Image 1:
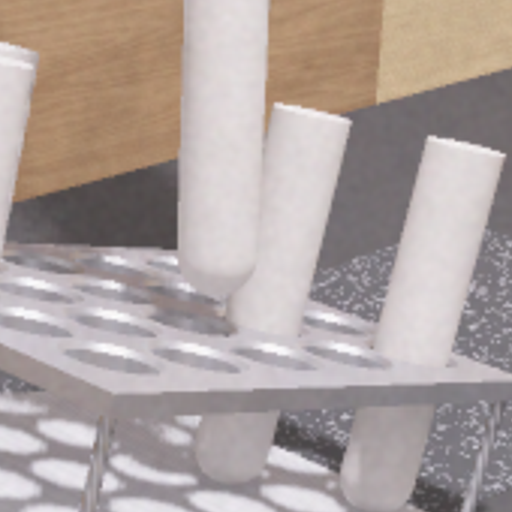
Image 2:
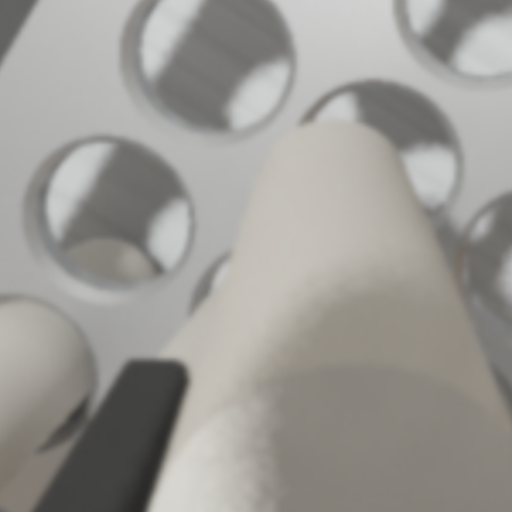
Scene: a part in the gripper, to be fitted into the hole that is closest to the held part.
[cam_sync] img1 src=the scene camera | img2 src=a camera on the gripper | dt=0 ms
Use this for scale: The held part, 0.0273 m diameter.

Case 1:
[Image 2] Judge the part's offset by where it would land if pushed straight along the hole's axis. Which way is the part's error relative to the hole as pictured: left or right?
Left
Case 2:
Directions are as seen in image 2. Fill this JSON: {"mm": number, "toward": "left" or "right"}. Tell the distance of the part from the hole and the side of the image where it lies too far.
{"mm": 6.5, "toward": "left"}
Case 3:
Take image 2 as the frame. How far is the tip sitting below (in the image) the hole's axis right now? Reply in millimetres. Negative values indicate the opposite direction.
0.4
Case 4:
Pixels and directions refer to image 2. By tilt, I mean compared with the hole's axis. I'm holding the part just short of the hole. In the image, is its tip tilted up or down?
Down
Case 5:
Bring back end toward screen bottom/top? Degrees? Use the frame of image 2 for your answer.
Toward screen bottom, 3°
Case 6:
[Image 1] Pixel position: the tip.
x=216, y=294
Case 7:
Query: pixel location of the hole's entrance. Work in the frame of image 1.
x=190, y=321
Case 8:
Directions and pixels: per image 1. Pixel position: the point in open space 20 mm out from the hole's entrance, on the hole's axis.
x=203, y=264
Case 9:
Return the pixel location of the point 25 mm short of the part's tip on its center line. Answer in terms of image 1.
x=218, y=220
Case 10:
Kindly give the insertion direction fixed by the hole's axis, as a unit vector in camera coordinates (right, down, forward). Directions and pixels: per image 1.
[-0.20, 0.92, 0.34]
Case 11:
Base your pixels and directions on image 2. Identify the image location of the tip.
x=333, y=182
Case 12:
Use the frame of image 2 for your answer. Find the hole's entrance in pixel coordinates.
x=376, y=166
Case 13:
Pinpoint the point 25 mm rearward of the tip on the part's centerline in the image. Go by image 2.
x=334, y=211
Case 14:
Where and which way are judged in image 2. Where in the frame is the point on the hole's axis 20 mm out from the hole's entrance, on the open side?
x=360, y=192
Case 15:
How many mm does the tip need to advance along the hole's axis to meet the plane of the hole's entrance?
11.1 mm
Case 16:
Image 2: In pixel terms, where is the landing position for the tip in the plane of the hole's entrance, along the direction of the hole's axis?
x=343, y=168
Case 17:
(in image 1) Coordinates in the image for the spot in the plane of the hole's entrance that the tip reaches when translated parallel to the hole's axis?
x=208, y=326
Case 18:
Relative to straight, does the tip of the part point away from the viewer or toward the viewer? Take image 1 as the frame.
away
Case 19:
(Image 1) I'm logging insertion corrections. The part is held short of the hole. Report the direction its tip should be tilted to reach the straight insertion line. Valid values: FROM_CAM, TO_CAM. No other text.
TO_CAM
